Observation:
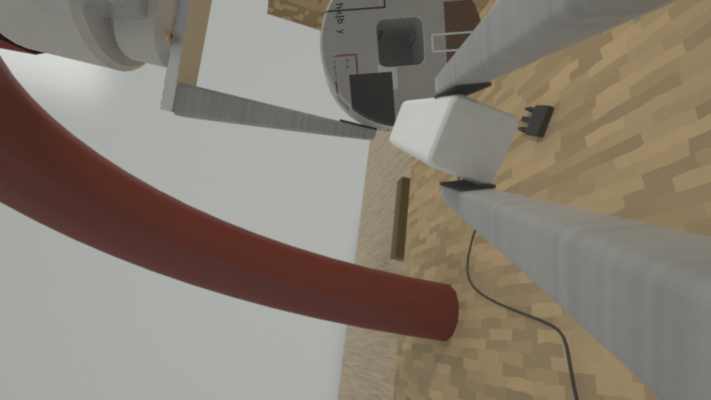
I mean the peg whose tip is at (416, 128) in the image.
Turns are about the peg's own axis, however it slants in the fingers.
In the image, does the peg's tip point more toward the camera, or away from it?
away
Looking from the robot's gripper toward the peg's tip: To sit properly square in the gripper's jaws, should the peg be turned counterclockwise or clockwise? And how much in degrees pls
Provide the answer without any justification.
25 deg counterclockwise
